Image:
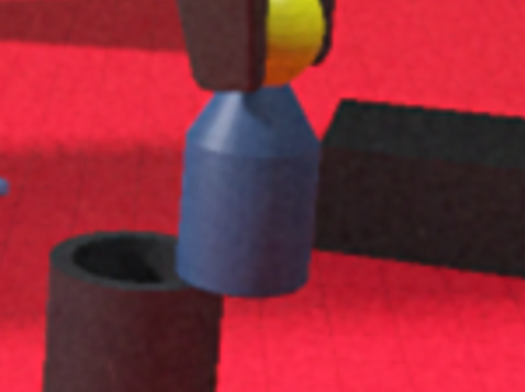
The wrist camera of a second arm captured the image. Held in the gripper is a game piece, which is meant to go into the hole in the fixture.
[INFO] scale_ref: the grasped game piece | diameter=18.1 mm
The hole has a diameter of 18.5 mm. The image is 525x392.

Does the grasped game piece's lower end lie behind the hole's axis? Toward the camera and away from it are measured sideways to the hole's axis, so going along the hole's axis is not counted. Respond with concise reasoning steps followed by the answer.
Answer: Leading end at x=242, y=275, hole at x=138, y=259
Gap along the axis ≈ 0.1 mm
Pushed straight in, it lands at x=242, y=276
Its miss has a component of 10.3 px toward the viewer
Scale that way ≈ 2.49 px/mm
Offset = 10.3 / 2.49 = 4.1 mm
So: No

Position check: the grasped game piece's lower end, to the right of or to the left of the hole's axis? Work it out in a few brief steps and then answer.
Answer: Leading end at x=242, y=275, hole at x=138, y=259
Gap along the axis ≈ 0.1 mm
Pushed straight in, it lands at x=242, y=276
Its miss has a component of 105.0 px to the right
Scale that way ≈ 7.33 px/mm
Offset = 105.0 / 7.33 = 14.3 mm
So: Right

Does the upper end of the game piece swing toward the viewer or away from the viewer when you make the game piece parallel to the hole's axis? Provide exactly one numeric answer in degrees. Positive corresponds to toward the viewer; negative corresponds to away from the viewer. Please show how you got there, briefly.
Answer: If it were straight, the game piece would be seen about 70° from end-on
It's seen about 70° from end-on
Its upper end leans 70 - 70 = 0°
So: 0

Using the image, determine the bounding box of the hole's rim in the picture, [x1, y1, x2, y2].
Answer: [71, 237, 205, 283]

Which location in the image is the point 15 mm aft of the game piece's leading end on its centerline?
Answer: x=250, y=169

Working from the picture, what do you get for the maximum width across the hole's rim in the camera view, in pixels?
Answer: 134 px

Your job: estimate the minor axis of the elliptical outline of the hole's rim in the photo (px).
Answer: 45 px

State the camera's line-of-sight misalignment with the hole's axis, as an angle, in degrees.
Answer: 71°

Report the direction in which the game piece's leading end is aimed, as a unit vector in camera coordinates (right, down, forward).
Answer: [-0.08, 0.98, 0.19]

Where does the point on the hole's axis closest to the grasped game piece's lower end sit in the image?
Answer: x=138, y=258

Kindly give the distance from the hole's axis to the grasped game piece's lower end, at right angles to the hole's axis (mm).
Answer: 14.9 mm
